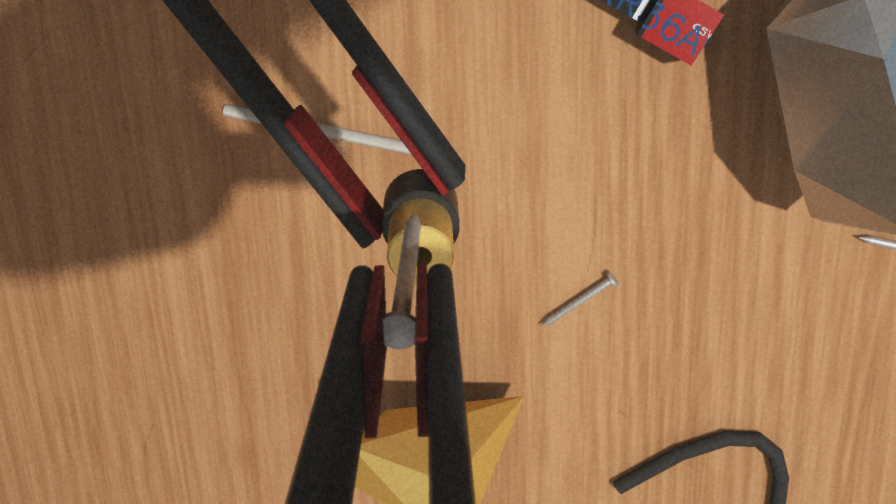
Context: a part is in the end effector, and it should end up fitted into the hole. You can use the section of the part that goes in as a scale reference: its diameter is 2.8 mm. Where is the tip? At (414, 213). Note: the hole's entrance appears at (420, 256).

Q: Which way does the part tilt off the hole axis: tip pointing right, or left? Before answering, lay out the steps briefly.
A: Tip at (414, 213)
30 mm back along its center line: (400, 317)
If it were straight, that would be at (413, 302)
The difference has a component of 12.8 px left
At about 6.97 px/mm, that's 12.8 / 6.97 = 1.8 mm
Its back end leans asin(1.8 / 30) = 3° that way, so its tip points right
Final answer: Right
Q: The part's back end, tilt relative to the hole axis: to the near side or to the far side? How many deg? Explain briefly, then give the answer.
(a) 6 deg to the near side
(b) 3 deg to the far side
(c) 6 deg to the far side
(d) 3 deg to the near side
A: If it were straight, the part would be seen about 25° from end-on
It's seen about 31° from end-on
Its back end leans 31 - 25 = 6° to the far side, so its tip points to the near side
Final answer: c
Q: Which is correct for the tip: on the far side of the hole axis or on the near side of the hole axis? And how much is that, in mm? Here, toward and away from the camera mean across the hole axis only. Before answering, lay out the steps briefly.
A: Tip at (414, 213), hole at (420, 256)
Gap along the axis ≈ 2.4 mm
Pushed straight in, it lands at (414, 207)
Its miss has a component of 49.4 px to the near side
Scale that way ≈ 4.96 px/mm
Offset = 49.4 / 4.96 = 10.0 mm
Final answer: 10.0 mm to the near side
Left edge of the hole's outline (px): (409, 256)
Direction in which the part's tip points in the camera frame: [0.04, -0.54, 0.84]
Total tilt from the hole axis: 6 deg
